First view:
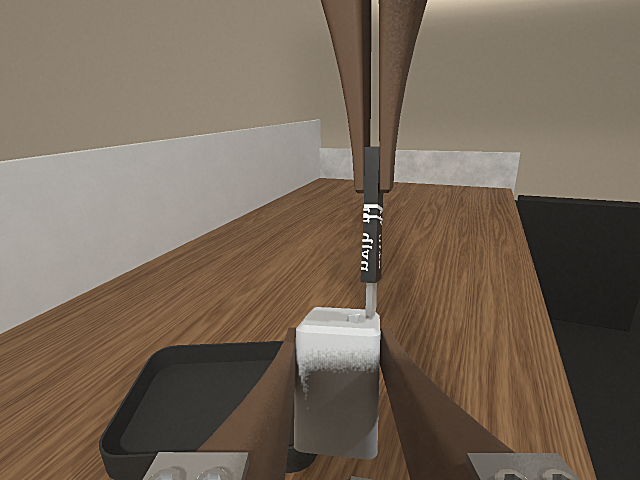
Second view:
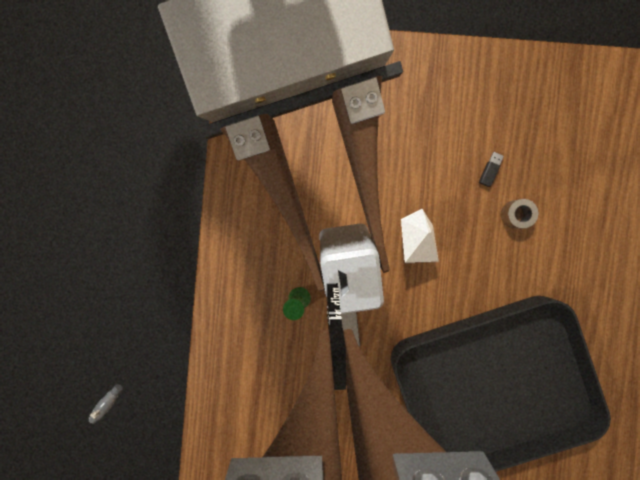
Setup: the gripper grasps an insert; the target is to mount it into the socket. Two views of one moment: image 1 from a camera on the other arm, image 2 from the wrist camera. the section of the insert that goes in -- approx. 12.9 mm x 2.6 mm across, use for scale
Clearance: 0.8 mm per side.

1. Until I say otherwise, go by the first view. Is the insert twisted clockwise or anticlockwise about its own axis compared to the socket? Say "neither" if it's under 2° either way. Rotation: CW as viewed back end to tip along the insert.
clockwise

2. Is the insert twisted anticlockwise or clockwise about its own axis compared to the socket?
clockwise

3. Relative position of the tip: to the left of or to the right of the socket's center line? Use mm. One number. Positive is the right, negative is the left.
6.8

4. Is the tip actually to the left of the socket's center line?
no
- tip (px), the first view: [370, 313]
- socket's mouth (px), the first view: [353, 318]
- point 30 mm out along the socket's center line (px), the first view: [354, 242]
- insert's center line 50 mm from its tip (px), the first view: [374, 186]
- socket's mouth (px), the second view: [343, 283]
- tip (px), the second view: [331, 286]
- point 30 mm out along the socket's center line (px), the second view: [348, 313]
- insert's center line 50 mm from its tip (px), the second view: [336, 347]
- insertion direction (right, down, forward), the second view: [-0.01, -0.35, 0.94]
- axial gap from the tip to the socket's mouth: 2.4 mm
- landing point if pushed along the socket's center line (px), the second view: [331, 284]
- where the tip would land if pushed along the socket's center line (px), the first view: [370, 319]

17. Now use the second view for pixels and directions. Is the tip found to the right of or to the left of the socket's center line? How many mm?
left, 6.9 mm

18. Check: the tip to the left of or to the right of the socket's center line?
left

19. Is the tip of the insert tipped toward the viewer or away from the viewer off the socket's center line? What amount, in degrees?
toward, 1°
